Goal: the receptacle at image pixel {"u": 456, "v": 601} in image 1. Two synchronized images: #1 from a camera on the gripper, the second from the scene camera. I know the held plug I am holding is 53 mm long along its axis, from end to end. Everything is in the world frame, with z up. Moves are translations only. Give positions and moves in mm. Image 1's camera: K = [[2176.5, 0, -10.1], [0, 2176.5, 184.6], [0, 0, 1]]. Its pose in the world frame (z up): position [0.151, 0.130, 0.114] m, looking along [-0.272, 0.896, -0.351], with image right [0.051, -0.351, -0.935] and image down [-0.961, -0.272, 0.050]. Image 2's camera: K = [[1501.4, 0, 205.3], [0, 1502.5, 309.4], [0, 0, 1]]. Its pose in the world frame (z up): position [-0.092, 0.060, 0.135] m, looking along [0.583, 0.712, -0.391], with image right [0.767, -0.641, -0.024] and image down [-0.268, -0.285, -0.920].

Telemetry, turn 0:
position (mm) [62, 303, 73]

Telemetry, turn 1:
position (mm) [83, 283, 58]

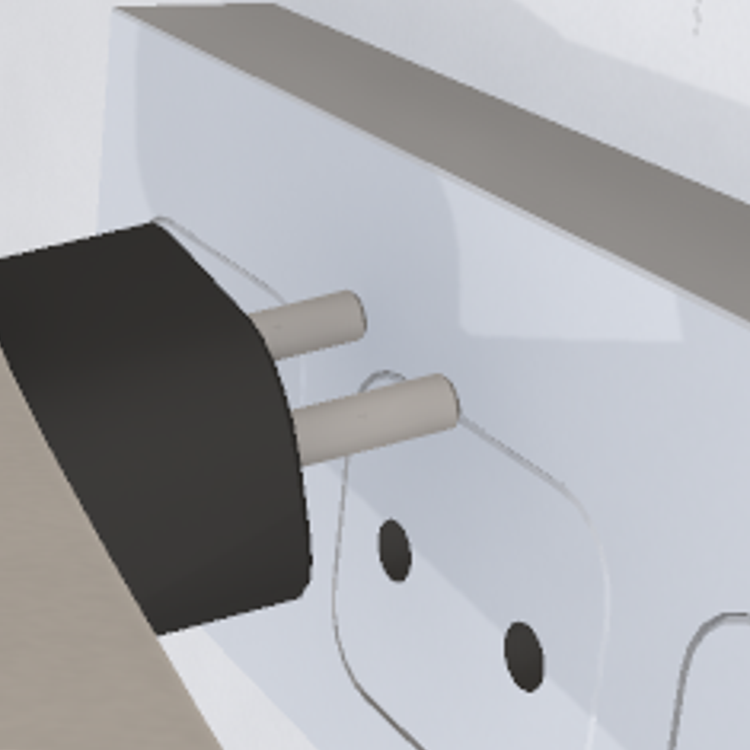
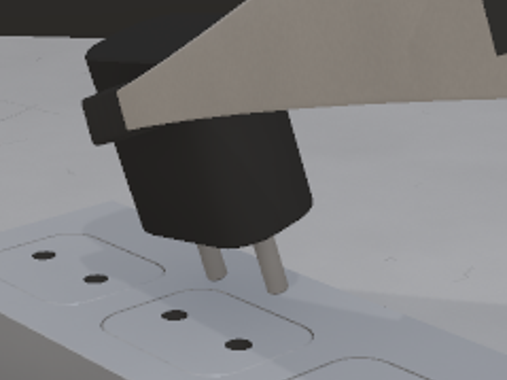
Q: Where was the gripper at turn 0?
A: [62, 303, 73]

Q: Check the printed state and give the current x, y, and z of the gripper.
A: [83, 283, 58]

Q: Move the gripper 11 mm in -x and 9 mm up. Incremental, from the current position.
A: [-11, 0, 9]
